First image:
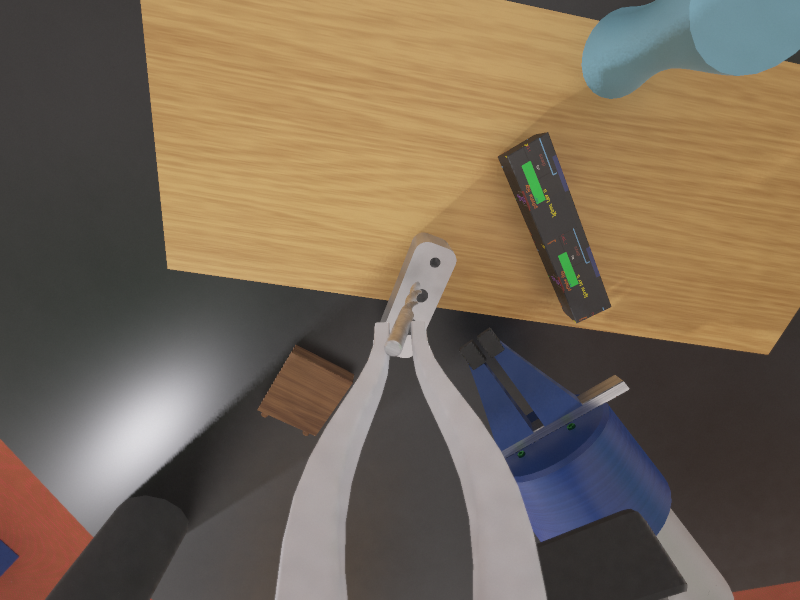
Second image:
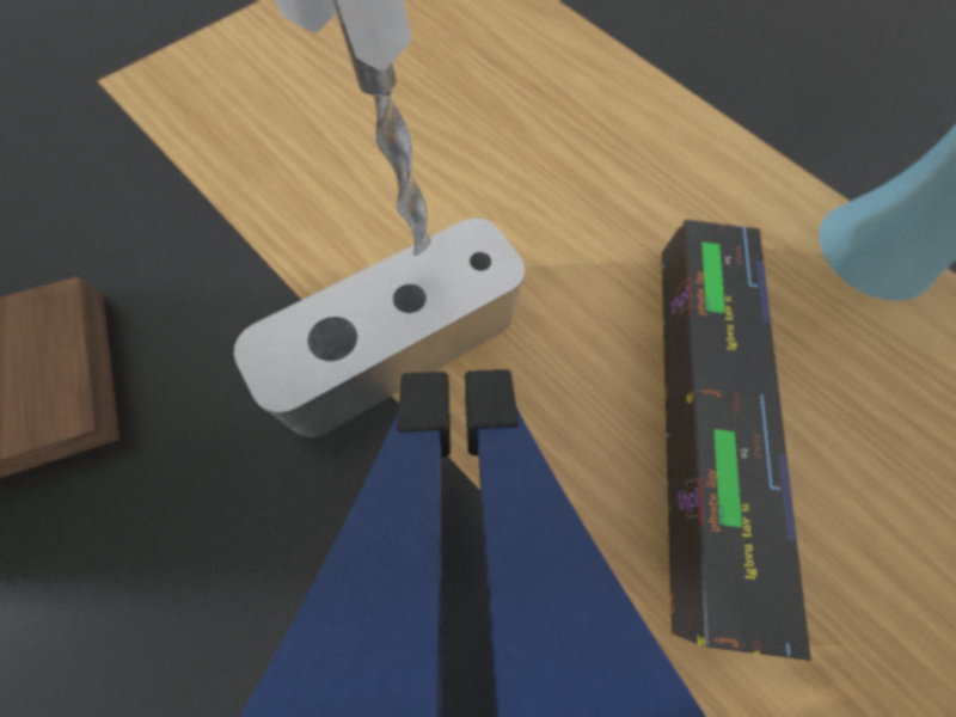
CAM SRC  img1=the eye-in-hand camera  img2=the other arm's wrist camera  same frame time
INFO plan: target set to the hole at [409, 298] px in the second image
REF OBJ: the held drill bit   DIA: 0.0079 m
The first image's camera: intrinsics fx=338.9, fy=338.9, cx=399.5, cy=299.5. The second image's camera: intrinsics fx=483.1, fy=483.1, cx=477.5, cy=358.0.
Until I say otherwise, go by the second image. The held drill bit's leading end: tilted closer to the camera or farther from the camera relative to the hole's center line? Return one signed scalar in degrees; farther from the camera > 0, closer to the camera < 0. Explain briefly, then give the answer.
Leading end at (422, 246)
50 mm back along its center line: (375, 74)
If it were straight, that would be at (406, 97)
The difference has a component of 29.0 px farther from the camera
At about 3.64 px/mm, that's 29.0 / 3.64 = 8.0 mm
Its back end leans asin(8.0 / 50) = 9° that way, so its leading end points closer to the camera
=> -9
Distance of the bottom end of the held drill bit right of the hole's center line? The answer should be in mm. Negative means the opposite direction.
+5.8
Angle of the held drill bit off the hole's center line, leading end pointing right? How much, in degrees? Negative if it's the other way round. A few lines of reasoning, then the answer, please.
Leading end at (422, 246)
50 mm back along its center line: (375, 74)
If it were straight, that would be at (406, 97)
The difference has a component of 27.3 px left
At about 5.06 px/mm, that's 27.3 / 5.06 = 5.4 mm
Its back end leans asin(5.4 / 50) = 6° that way, so its leading end points right
=> +6
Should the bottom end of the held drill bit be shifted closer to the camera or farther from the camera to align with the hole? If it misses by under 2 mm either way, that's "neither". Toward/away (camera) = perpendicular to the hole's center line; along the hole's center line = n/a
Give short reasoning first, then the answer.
The second image: leading end at (422, 246), hole at (409, 298)
The first image: leading end at (417, 286), hole at (420, 295)
Let g be the gap along the axis, d the offset away from the second image's camera, and s the offset to the right in the second image
s ≈ 5.8 mm
In the second image it looks 14.2 mm out along the axis: 0.49 g + 0.87 d - 0.03 s = 14.2
In the first image it looks -6.1 mm out along the axis: 0.38 g - 0.76 d - 0.52 s = -6.1
Solving: g = 11.7 mm, d = 9.9 mm
=> closer
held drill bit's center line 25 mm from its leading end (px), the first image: (412, 299)
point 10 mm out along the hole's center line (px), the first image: (421, 301)
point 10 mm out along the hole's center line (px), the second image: (406, 281)
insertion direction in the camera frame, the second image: [-0.05, 0.37, 0.93]
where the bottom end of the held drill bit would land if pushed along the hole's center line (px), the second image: (424, 268)
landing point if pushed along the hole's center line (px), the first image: (416, 281)
